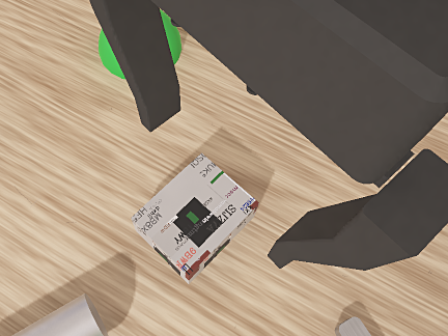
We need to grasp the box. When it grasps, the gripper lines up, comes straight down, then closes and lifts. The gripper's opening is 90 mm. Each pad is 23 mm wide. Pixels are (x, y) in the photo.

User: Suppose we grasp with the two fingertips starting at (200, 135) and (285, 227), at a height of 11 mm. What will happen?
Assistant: A finger catches its edge, and pushes it aside.
